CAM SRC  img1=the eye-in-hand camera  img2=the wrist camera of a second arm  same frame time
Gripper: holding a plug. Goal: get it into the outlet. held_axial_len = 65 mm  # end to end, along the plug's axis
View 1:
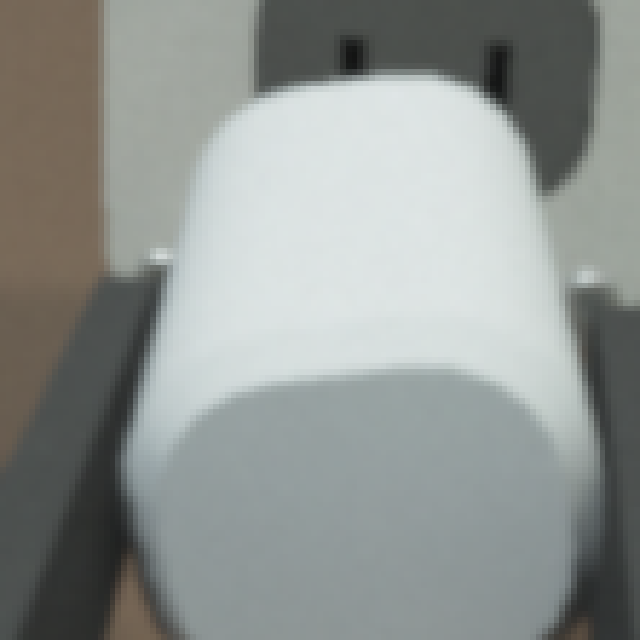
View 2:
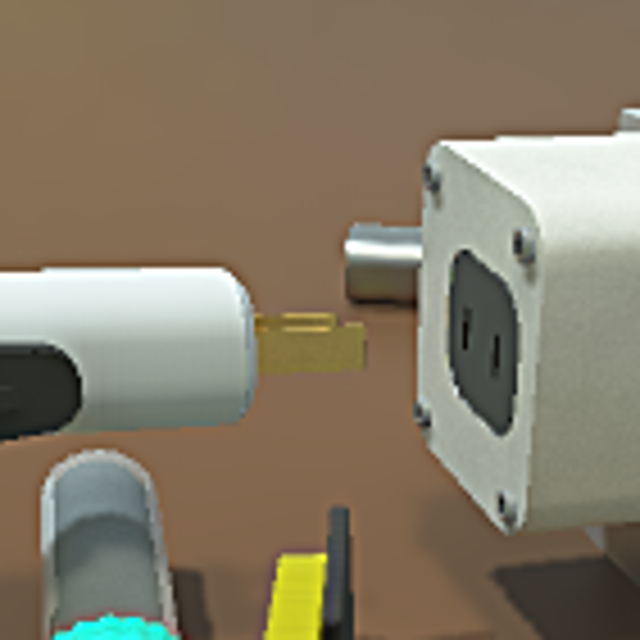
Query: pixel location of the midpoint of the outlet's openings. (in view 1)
(425, 78)
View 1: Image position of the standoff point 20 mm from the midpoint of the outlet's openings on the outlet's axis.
(423, 156)
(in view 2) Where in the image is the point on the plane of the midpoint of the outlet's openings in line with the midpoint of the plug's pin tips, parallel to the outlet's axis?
(470, 331)
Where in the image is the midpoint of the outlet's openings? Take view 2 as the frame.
(480, 342)
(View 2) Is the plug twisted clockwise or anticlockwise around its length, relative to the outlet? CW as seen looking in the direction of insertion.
Anticlockwise
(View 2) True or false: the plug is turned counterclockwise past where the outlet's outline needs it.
True
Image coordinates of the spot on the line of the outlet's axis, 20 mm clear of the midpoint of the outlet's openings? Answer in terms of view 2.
(354, 352)
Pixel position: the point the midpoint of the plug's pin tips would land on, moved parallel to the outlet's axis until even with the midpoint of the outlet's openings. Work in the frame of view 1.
(372, 73)
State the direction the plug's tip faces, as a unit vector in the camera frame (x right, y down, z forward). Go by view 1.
[0.02, -0.33, 0.94]
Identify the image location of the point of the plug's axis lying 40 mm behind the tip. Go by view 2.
(83, 351)
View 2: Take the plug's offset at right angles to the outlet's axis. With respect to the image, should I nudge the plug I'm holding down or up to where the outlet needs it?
down
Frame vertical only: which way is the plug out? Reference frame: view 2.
Toward the top
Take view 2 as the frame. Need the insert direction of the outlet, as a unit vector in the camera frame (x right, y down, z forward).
[0.94, -0.14, 0.31]
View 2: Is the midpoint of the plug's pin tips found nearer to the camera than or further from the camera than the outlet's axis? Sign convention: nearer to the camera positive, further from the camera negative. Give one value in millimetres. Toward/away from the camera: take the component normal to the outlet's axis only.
-4.2
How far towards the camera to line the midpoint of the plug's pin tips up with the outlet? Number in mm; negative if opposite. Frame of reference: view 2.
4.2
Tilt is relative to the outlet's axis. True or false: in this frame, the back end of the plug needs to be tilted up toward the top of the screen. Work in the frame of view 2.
False
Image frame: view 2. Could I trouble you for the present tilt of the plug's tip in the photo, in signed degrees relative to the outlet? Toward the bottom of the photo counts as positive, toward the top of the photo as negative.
+2°
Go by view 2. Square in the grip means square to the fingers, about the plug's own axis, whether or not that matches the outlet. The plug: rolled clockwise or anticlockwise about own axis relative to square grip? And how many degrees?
Anticlockwise, 10 degrees
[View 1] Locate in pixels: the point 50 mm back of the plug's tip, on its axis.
(365, 408)
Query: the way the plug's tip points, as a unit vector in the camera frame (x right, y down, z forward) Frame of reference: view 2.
[0.93, -0.11, 0.36]
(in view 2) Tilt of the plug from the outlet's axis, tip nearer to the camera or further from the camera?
Further
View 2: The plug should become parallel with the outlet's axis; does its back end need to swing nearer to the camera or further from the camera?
Further
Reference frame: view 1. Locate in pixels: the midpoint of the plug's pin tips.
(365, 147)
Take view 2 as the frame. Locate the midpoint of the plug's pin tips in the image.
(350, 340)
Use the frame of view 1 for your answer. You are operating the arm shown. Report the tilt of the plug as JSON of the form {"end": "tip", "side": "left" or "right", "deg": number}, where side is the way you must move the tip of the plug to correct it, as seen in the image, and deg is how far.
{"end": "tip", "side": "right", "deg": 2}
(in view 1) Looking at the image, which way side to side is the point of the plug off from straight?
Left
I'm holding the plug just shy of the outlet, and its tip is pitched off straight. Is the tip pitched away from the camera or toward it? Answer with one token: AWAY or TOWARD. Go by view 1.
AWAY
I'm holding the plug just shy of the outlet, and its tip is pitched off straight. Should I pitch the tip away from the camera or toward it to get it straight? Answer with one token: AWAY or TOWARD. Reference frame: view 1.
TOWARD
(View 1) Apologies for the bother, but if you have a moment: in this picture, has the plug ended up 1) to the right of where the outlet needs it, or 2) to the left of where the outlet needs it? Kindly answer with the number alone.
2
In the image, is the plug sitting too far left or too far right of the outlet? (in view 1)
Left
